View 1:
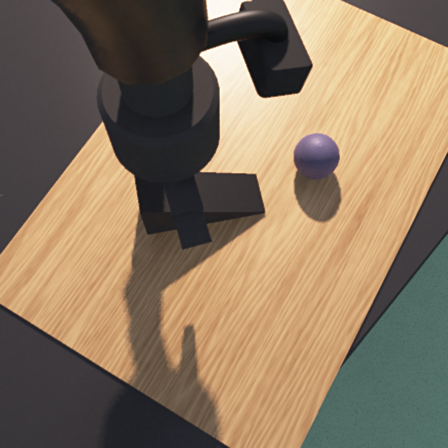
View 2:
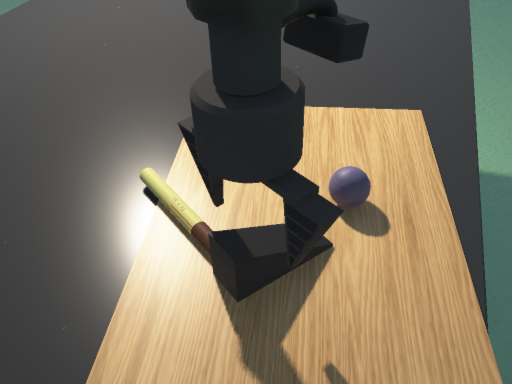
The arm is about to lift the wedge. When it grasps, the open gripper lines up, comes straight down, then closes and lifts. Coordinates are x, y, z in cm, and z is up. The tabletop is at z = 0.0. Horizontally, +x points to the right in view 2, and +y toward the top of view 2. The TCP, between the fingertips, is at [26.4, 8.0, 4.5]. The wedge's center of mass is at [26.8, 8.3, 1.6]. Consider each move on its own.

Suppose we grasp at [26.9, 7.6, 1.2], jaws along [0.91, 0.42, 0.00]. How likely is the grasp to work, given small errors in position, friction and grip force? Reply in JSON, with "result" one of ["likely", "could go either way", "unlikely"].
{"result": "unlikely"}

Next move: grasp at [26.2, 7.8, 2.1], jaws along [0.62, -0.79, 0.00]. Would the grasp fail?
No

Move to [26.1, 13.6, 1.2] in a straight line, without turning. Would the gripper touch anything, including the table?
Yes.

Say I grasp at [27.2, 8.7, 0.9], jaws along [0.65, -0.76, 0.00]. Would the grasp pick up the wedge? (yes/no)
yes

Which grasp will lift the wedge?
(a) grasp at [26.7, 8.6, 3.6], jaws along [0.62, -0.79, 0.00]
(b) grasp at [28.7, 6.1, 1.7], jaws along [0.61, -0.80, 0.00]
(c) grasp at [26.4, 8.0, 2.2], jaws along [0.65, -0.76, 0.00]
(c)

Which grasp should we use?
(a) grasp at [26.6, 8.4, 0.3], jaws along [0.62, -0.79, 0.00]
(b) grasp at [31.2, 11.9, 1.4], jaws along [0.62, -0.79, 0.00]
(a)
